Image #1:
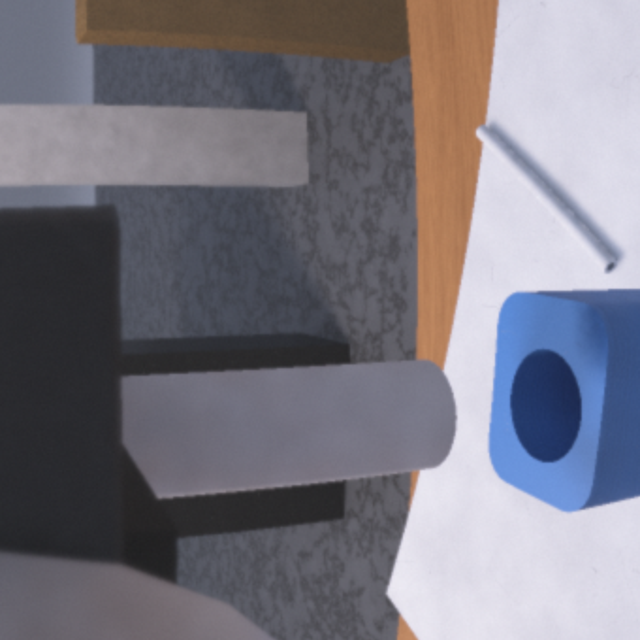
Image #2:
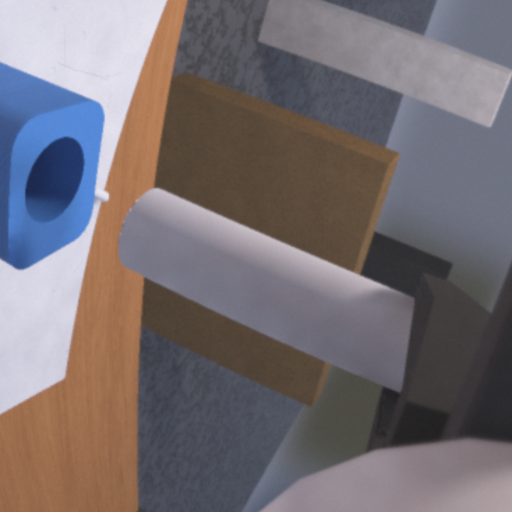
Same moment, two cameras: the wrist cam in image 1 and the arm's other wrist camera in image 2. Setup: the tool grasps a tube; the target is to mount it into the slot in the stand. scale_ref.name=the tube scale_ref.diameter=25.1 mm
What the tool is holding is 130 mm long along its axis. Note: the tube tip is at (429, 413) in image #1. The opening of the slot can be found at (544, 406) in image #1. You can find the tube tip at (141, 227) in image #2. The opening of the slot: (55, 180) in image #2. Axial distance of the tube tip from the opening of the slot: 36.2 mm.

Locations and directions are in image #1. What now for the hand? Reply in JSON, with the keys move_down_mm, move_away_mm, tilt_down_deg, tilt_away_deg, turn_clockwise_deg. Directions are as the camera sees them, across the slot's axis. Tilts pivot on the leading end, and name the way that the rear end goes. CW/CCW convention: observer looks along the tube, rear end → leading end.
{"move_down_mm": 1.2, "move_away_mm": 0.8, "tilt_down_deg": 0, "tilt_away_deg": 0, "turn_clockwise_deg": 0}
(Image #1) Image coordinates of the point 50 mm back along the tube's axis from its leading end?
(226, 431)
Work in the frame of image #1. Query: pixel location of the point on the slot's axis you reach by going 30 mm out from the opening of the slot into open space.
(449, 416)
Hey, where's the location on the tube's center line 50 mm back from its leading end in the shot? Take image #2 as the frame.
(289, 295)
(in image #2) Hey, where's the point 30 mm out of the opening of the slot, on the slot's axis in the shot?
(126, 215)
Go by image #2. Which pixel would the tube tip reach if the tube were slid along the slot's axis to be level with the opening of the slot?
(54, 184)
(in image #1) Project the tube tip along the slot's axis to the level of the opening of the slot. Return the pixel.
(545, 401)
